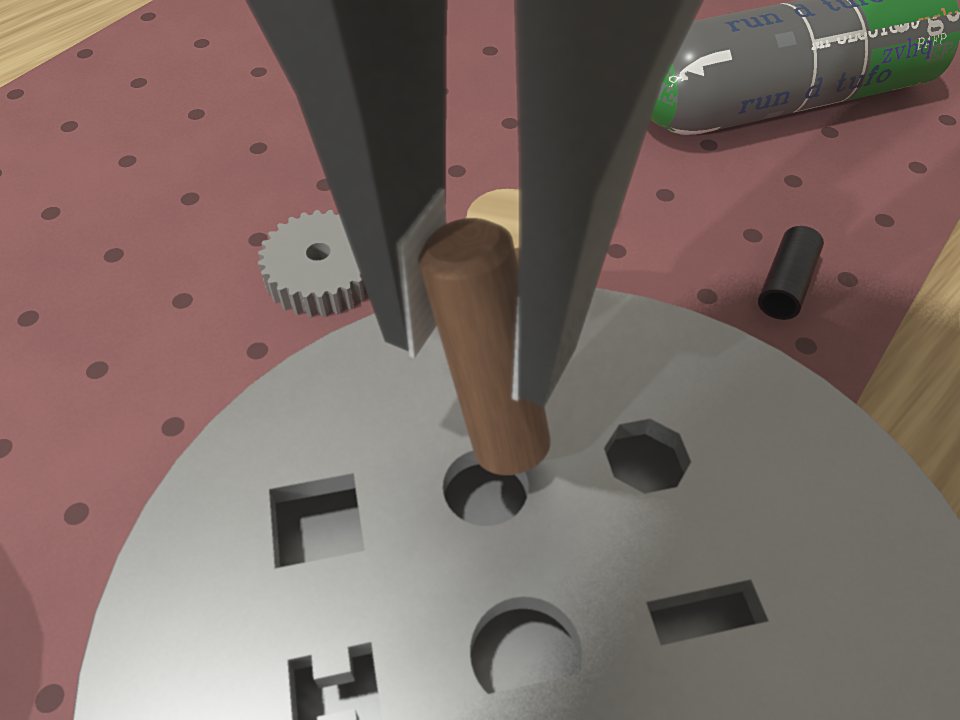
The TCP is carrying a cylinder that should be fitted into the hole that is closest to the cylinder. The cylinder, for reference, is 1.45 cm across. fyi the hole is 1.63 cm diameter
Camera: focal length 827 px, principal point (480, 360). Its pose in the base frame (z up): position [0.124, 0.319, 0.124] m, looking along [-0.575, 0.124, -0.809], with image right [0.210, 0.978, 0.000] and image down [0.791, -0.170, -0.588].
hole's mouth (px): (485, 486)
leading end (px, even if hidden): (513, 450)
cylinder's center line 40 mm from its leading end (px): (473, 284)
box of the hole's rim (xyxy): [442, 448, 528, 525]
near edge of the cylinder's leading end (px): (511, 473)
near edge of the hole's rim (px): (483, 526)
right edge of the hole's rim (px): (528, 488)
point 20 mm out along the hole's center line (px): (486, 431)
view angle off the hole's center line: 27.3 deg
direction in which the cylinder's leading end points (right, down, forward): [0.18, 0.72, 0.67]
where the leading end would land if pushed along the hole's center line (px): (512, 464)
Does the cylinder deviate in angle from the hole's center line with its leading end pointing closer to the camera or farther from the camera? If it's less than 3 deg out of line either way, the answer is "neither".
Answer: closer
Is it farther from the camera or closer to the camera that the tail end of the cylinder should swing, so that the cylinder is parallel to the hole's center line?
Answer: closer
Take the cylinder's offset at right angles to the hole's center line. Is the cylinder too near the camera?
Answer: No
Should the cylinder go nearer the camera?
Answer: Yes
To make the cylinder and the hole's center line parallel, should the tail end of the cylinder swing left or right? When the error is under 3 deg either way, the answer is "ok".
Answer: right
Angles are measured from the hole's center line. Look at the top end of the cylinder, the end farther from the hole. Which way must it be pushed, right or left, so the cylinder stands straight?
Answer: Right
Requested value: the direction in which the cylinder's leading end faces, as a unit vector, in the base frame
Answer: [0.22, 0.14, -0.97]
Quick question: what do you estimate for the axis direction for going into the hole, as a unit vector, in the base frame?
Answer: [0.00, 0.00, -1.00]
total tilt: 14.9 deg
